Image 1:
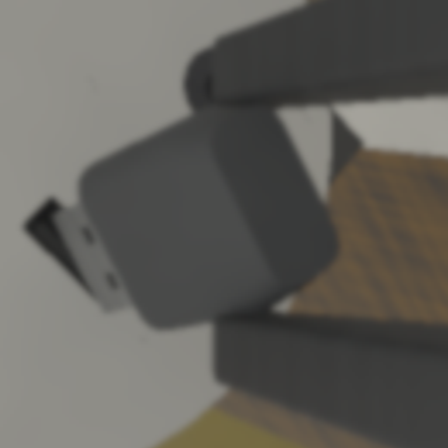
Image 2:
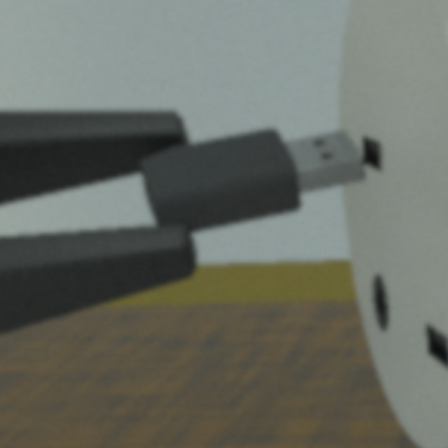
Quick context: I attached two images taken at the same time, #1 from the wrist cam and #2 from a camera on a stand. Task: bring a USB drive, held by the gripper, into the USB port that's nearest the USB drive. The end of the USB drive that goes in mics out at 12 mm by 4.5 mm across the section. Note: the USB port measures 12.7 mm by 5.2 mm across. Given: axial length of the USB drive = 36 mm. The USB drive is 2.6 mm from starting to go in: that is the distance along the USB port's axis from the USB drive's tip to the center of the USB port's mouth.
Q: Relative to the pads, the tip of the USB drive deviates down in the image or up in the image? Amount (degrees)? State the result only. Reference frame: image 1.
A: down, 10°

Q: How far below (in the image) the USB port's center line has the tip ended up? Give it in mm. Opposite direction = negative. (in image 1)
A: 1.1

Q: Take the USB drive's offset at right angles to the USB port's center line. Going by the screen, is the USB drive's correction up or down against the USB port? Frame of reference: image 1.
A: The correction is up on the screen.

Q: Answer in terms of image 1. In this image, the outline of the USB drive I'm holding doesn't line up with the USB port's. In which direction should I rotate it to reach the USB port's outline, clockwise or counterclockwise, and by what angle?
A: Counterclockwise, 19°.

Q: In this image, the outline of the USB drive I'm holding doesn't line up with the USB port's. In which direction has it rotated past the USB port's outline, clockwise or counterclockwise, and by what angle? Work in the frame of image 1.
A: Clockwise, 19°.

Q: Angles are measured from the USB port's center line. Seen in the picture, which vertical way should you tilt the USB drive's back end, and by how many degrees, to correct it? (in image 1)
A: Down, 2°

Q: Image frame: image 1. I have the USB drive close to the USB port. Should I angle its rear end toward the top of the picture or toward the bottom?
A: Bottom

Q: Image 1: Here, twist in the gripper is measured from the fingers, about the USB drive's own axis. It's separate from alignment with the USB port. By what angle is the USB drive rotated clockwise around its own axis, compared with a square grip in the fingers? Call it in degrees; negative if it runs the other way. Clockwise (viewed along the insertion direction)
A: -26

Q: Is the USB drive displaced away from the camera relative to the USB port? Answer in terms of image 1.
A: Yes

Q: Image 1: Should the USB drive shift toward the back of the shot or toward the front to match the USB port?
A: Toward the front

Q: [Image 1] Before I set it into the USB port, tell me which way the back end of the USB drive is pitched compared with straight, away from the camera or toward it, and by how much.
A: Away from the camera by 6°
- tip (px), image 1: (94,256)
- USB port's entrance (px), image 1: (77,250)
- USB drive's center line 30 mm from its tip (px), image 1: (239,207)
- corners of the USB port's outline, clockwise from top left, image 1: (51,193), (132,273), (102,307), (19,227)
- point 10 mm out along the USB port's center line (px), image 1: (109,242)
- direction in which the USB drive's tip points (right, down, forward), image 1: [-0.53, 0.17, 0.83]
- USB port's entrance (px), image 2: (372,153)
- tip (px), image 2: (355,154)
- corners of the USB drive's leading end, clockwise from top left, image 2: (345,128), (364,157), (366,181), (347,151)
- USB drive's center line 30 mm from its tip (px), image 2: (184,189)
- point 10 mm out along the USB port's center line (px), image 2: (315,158)
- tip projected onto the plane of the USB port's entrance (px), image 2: (370,153)
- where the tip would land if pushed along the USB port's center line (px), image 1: (86,258)
